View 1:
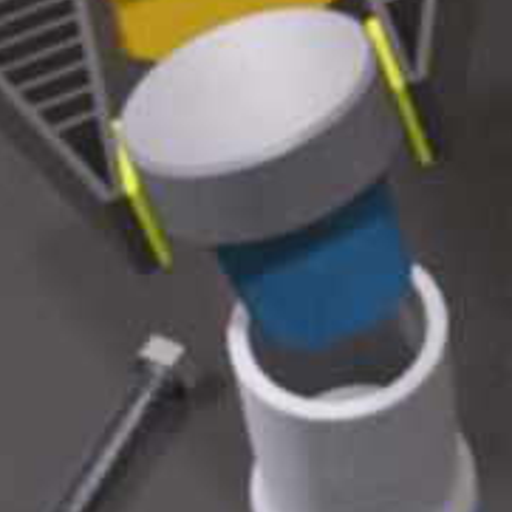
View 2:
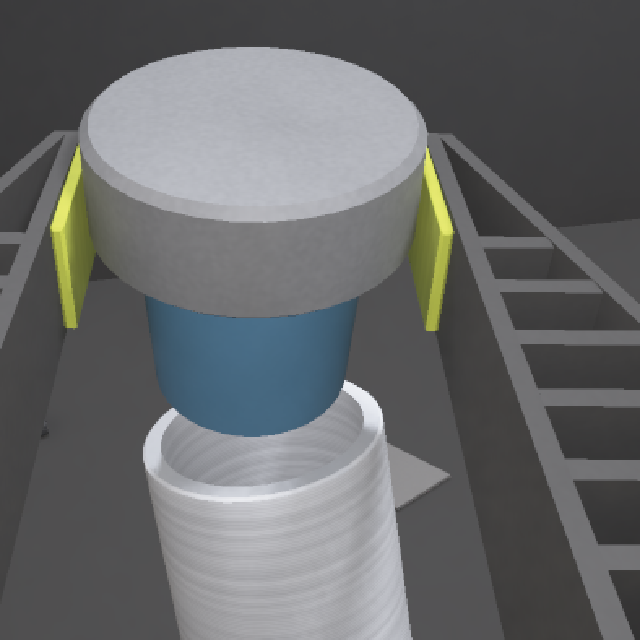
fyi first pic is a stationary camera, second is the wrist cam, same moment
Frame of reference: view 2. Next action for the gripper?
Swing the grasped plug's back end 7° left and 19° farther from the camera, pivoting on its leading end. Then push it straight in.
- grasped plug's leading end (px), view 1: [331, 289]
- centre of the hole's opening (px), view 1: [337, 326]
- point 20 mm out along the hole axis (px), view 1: [323, 240]
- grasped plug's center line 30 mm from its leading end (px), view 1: [258, 117]
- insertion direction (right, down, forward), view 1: [0.09, 0.58, 0.81]
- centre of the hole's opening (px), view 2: [261, 426]
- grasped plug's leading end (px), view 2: [251, 363]
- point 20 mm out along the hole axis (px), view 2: [237, 282]
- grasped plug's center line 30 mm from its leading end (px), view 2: [252, 159]
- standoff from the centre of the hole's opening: 9 mm
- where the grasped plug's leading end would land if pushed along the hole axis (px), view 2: [261, 426]
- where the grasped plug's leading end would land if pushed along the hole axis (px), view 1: [337, 327]
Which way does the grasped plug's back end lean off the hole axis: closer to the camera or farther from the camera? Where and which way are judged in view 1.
farther
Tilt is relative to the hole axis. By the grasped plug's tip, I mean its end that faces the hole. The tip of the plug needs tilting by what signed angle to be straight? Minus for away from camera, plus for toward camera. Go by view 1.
-17°
